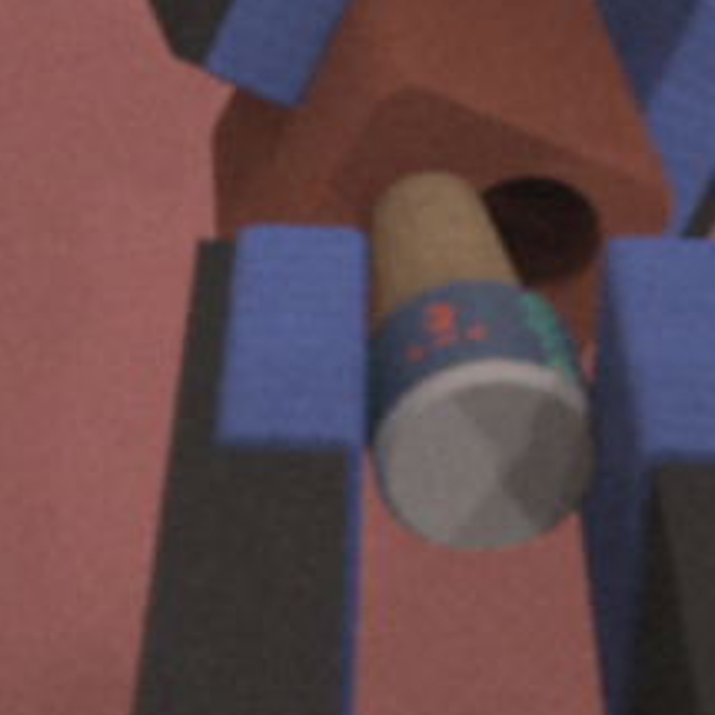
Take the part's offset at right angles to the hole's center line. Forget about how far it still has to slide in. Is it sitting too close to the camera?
Yes

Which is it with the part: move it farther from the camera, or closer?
Move it farther from the camera, 4.4 mm.

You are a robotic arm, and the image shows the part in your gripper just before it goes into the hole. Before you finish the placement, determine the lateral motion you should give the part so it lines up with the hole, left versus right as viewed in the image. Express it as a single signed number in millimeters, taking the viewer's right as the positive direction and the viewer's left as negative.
+7.6 mm

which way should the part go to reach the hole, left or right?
right

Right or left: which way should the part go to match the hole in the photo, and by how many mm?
Right, 7.6 mm
